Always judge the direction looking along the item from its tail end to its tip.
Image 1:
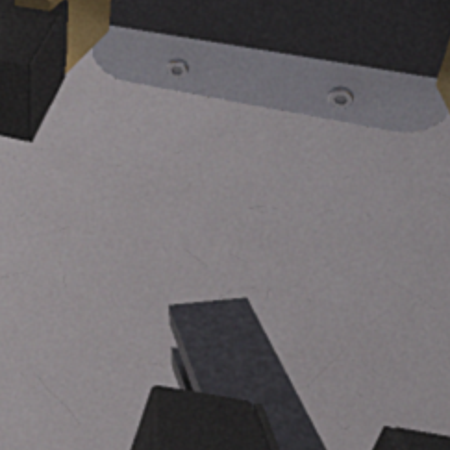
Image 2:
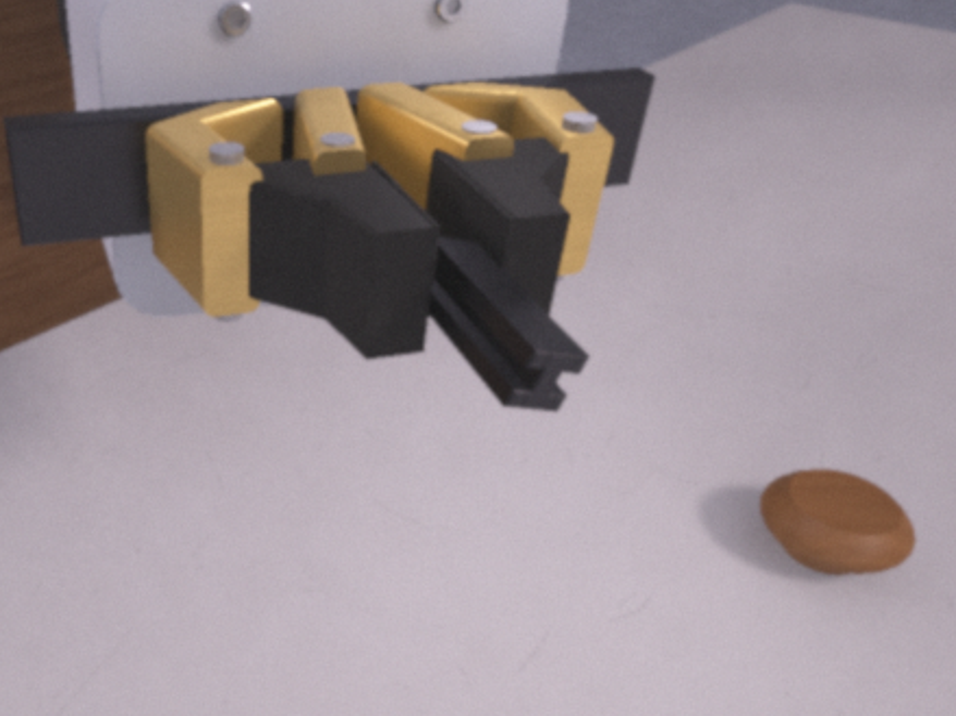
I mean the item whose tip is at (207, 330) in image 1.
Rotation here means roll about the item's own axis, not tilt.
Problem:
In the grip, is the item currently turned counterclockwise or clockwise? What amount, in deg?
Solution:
17° counterclockwise
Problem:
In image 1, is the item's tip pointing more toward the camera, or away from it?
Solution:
away
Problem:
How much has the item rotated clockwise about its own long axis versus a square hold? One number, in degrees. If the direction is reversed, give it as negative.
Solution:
-17
